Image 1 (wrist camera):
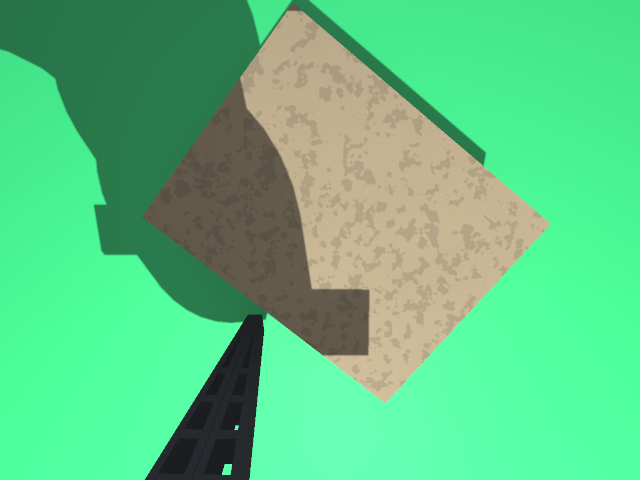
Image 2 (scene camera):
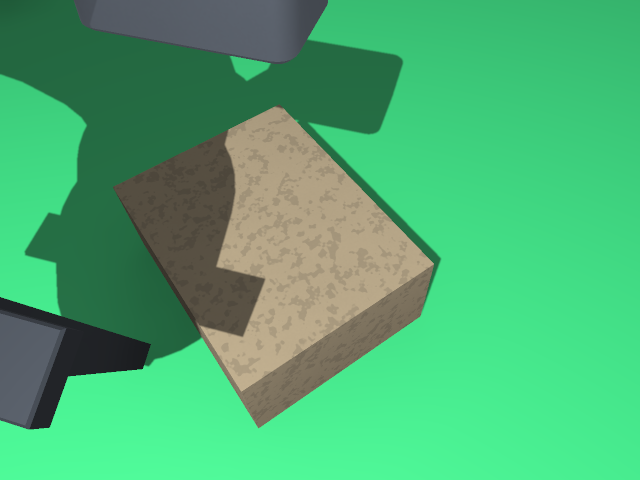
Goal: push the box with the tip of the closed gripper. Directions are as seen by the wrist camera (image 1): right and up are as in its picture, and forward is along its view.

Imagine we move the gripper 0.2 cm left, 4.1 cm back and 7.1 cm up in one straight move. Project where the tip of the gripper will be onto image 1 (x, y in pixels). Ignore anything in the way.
[217, 135]

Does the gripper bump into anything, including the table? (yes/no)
yes
